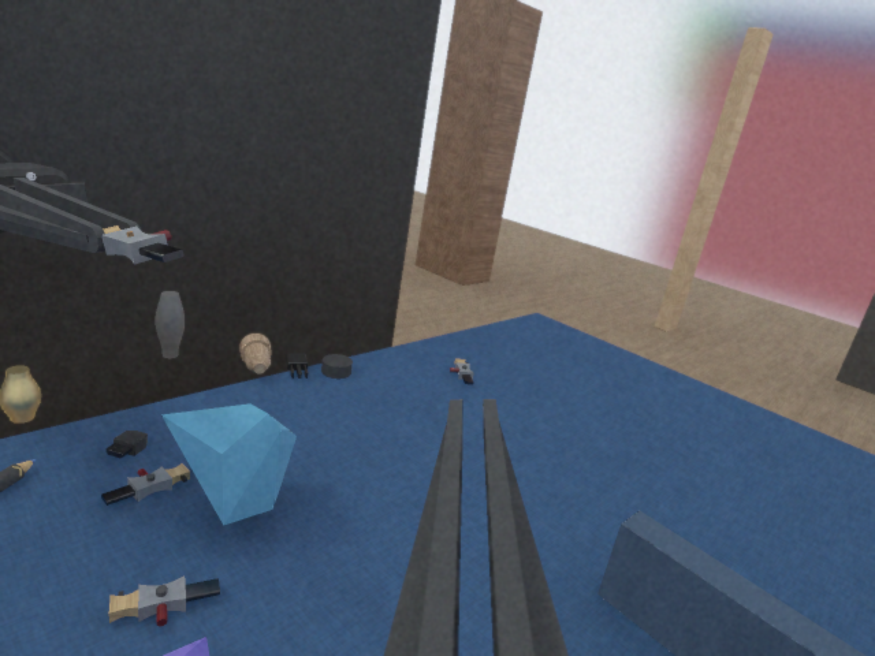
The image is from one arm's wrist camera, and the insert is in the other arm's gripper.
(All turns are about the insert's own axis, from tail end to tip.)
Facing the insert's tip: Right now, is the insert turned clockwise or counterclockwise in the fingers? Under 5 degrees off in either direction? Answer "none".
Counterclockwise
